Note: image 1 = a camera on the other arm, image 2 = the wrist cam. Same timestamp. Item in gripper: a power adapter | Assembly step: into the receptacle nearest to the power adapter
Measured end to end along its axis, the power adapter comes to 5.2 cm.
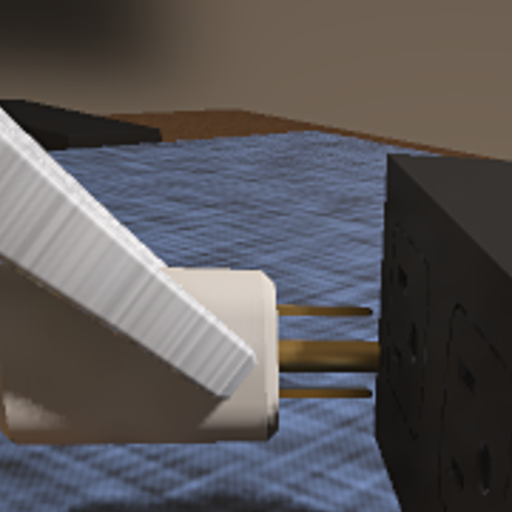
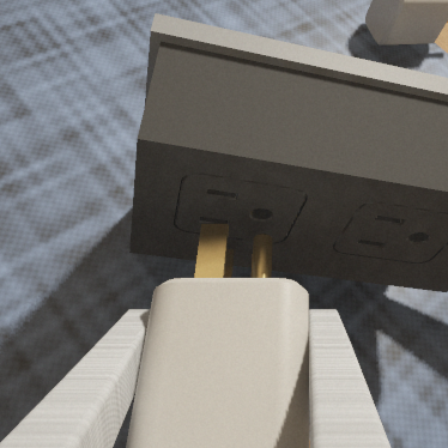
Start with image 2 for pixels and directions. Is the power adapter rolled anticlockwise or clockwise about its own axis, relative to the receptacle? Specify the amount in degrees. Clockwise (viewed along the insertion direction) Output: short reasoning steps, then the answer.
Across its leading end, its midline runs from (206, 237) to (272, 237)
Matched to the receptacle, that would run from (206, 232) to (271, 241)
So it's rolled about 16° anticlockwise
=> anticlockwise, 16°

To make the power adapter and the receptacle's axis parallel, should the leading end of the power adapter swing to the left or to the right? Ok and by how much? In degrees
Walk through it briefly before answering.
Leading end at (239, 237)
30 mm back along its center line: (229, 361)
If it were straight, that would be at (229, 361)
The difference has a component of 0.0 px to the left
At about 4.72 px/mm, that's 0.0 / 4.72 = 0.0 mm
Its back end leans asin(0.0 / 30) = 0° that way
=> 0°

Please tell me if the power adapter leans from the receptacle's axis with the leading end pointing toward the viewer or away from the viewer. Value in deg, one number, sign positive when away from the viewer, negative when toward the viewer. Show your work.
If it were straight, the power adapter would be seen about 61° from end-on
It's seen about 61° from end-on
Its back end leans 61 - 61 = 0°
=> 0

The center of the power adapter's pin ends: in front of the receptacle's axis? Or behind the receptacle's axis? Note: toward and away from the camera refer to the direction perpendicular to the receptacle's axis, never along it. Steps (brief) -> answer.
Image 2: leading end at (239, 237), receptacle at (238, 211)
Image 1: leading end at (374, 354), receptacle at (405, 329)
Let g be the gap along the axis, d the offset away from image 2's camera, and s the offset to the right in image 2
s ≈ 0.8 mm
In image 2 it looks 6.3 mm out along the axis: 0.85 g + 0.53 d = 6.3
In image 1 it looks 3.9 mm across the axis (down is positive): 0.98 d + 0.17 s = 3.9
Solving: g = 5.0 mm, d = 3.8 mm
=> behind
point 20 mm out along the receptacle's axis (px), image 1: (276, 327)
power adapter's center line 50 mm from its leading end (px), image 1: (28, 351)
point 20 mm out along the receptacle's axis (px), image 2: (231, 287)
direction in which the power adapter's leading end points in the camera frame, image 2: [0.00, -0.79, 0.61]
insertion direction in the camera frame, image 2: [0.00, -0.79, 0.61]
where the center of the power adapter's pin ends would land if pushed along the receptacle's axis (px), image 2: (240, 219)
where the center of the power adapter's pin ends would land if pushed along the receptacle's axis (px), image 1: (405, 354)
